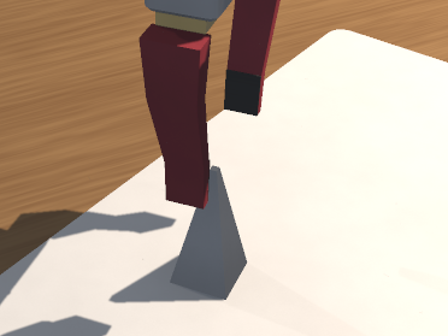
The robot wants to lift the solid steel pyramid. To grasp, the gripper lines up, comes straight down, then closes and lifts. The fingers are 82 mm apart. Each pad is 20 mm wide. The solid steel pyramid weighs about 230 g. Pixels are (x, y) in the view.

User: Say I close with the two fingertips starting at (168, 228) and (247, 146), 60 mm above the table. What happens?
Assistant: It's held firmly, and lifts cleanly.
